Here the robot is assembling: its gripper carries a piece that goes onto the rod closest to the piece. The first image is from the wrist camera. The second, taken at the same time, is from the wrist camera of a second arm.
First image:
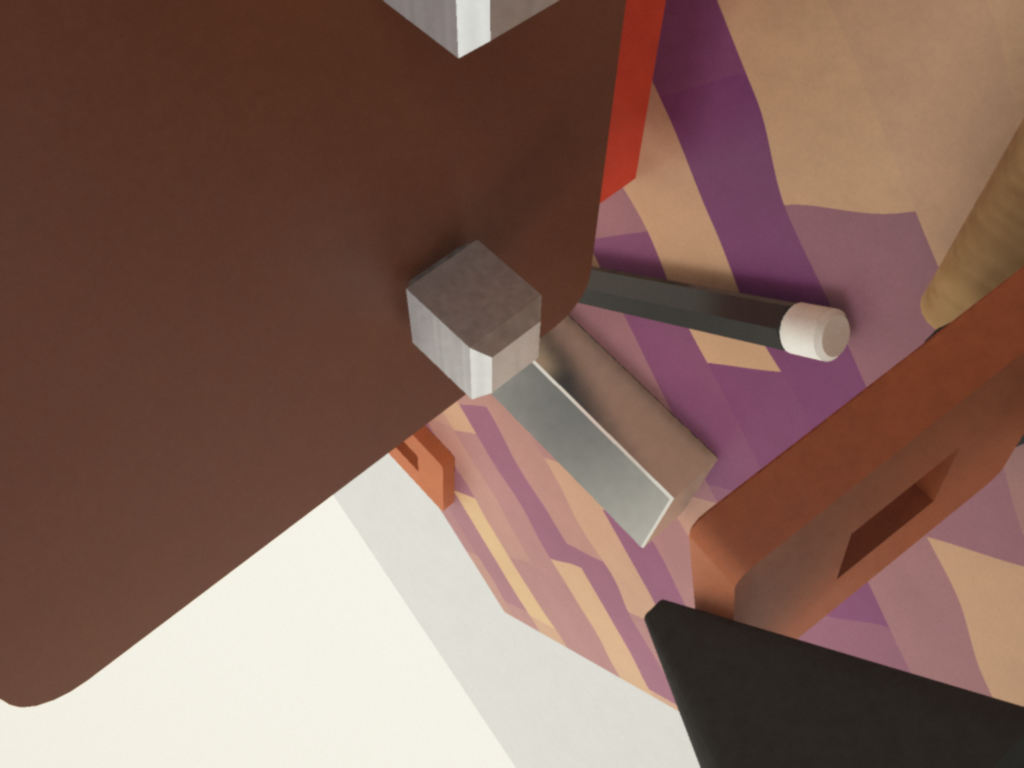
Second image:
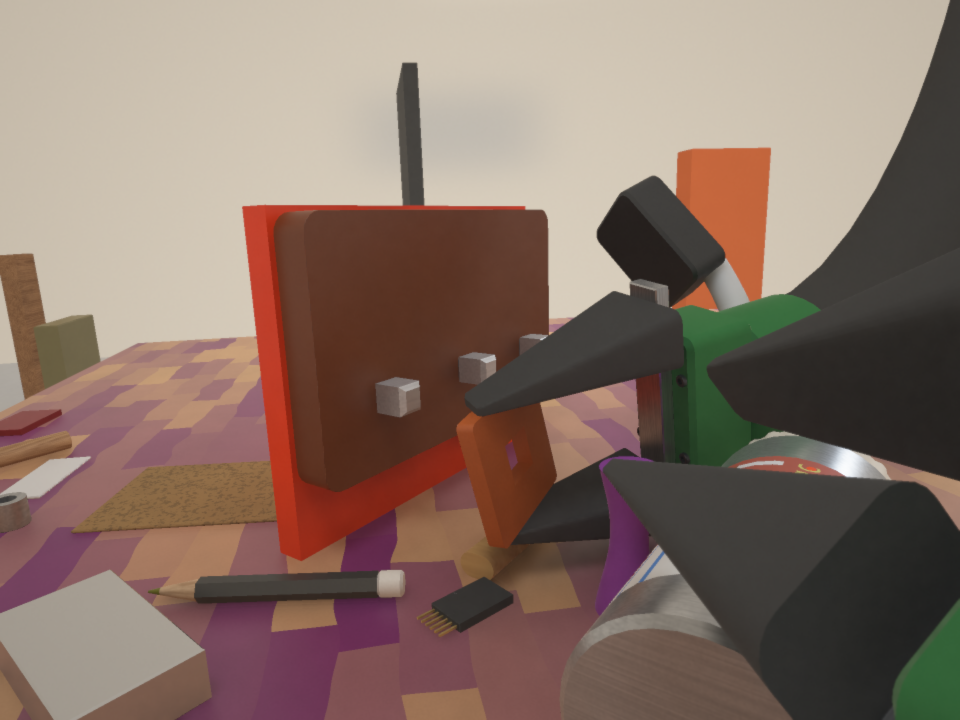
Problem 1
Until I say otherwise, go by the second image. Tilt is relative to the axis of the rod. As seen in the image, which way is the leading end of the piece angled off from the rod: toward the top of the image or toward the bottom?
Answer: bottom
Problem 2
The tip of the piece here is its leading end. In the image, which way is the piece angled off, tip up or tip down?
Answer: Tip down
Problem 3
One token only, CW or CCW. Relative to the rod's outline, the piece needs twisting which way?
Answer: CW
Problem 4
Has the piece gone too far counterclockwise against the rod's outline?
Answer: Yes
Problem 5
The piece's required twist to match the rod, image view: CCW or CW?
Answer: CW
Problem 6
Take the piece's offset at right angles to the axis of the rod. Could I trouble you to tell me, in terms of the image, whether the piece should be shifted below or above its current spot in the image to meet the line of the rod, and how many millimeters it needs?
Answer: Above, 15 mm
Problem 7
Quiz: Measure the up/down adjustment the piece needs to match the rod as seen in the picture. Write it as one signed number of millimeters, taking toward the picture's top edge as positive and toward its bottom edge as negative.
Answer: +15 mm
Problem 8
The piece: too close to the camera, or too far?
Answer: Too far
